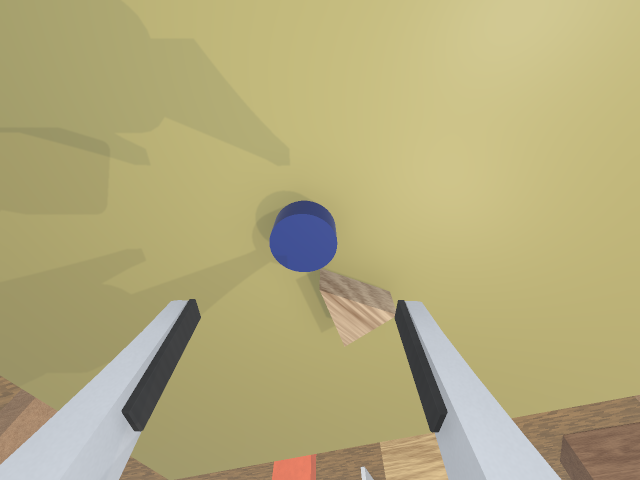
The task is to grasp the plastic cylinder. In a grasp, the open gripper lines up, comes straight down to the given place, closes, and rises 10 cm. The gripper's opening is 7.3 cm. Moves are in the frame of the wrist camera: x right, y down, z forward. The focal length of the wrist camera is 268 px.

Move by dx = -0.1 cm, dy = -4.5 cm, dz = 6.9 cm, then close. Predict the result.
It slips out as the fingers close.

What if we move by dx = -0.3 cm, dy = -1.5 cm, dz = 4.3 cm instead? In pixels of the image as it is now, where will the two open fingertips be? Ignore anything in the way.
[229, 259] and [366, 259]

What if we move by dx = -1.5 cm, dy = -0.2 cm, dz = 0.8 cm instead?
[171, 296] and [353, 297]
